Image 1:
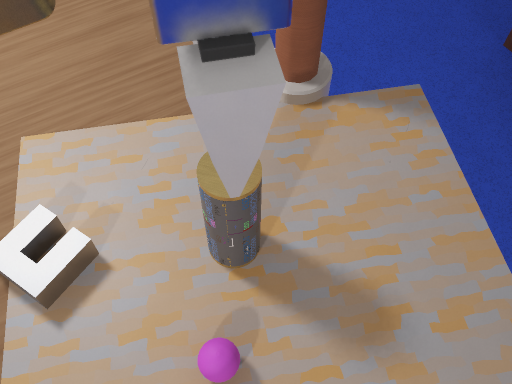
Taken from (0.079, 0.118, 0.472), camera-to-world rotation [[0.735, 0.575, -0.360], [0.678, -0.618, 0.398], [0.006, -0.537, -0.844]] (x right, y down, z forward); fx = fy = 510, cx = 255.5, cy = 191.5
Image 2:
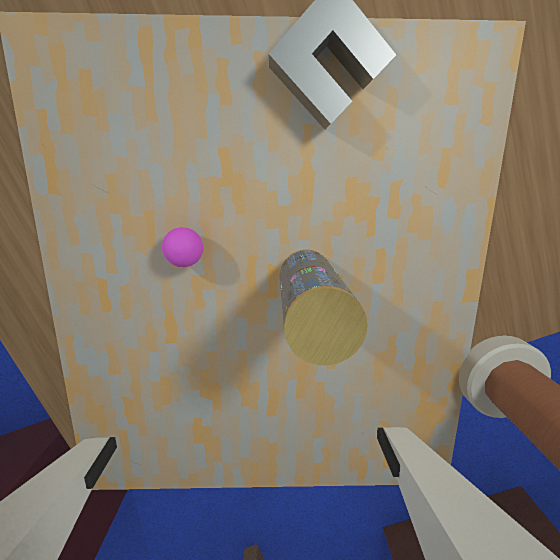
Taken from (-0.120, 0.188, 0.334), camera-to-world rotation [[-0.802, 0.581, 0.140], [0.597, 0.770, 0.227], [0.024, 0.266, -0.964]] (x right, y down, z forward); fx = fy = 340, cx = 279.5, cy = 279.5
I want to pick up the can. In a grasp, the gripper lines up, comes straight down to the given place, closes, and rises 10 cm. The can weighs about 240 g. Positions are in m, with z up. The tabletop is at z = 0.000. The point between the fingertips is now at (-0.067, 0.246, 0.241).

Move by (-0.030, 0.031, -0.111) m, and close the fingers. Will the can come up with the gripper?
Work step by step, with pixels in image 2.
Open fingertips: (261, 324) and (390, 320)
Their height above the table: 0.129 m
Way in: clear.
The fingers overlap it by 0.005 m from their tips.
Width at the pads: 0.052 m
Once gripped, the pads press on it head-on.
Weight: about 240 g
Center of mass: (313, 295), 0.002 m horizontally from the middle of where it's gripped
The pads can hold that.
Answer: Yes

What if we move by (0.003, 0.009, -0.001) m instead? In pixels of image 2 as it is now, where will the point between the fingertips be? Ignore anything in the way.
(257, 458)

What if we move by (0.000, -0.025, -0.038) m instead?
(216, 331)
